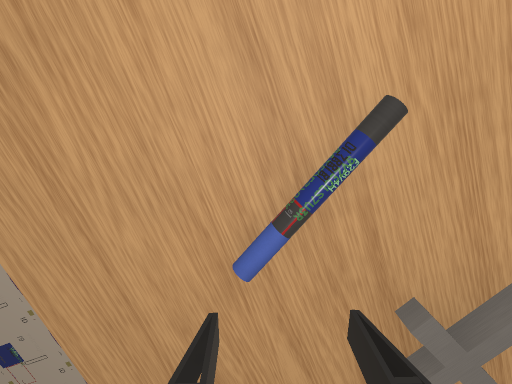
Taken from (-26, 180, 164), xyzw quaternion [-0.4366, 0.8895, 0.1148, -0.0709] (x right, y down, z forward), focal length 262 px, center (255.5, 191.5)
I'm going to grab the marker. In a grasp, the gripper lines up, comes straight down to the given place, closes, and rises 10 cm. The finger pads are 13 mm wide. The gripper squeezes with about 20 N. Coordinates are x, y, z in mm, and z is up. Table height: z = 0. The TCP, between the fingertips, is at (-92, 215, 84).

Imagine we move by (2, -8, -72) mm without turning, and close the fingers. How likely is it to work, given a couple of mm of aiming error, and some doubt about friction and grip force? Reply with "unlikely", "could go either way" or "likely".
could go either way

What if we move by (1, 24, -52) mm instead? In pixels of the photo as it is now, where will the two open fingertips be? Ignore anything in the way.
(196, 277) and (280, 276)
